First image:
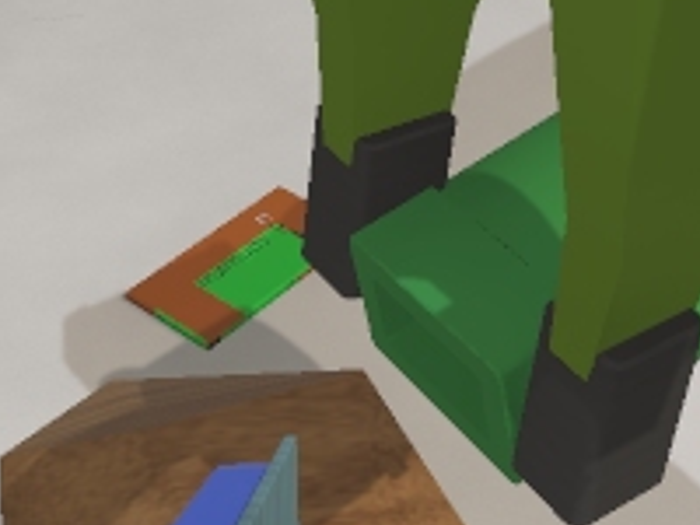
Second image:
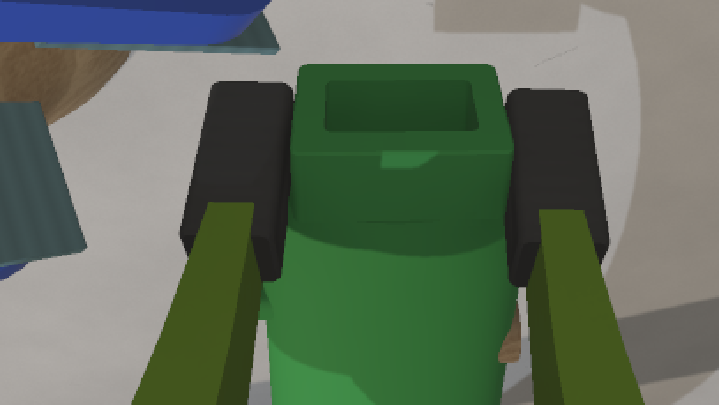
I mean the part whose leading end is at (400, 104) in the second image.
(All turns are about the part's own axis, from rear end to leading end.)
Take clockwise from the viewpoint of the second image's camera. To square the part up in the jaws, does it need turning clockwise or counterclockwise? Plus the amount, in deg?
4 deg clockwise
